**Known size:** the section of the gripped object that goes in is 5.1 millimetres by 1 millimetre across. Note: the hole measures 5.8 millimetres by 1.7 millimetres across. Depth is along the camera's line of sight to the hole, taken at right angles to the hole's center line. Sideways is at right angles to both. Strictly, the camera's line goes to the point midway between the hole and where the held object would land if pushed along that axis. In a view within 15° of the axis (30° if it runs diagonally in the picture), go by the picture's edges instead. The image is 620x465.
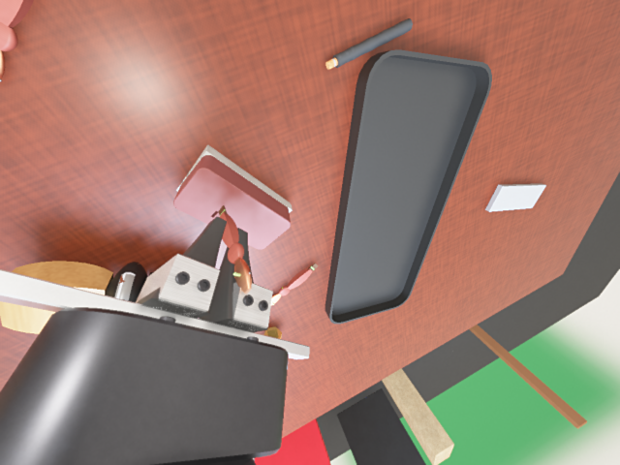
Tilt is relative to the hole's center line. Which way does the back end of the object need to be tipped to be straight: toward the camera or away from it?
The back end needs to be tipped away from the camera.
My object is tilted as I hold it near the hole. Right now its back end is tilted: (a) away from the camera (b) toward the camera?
b
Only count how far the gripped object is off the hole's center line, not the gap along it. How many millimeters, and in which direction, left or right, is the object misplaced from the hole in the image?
3.0 mm, right
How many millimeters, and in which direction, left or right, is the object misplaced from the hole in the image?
3.0 mm, right
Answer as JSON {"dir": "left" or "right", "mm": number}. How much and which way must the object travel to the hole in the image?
{"dir": "left", "mm": 3.0}
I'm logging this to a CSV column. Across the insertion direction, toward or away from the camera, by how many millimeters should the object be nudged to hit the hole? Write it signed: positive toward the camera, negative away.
-7.5
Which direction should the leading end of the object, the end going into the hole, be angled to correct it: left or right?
right
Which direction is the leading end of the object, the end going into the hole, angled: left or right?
left
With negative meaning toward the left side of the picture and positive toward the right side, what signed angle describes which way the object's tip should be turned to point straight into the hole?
+15°
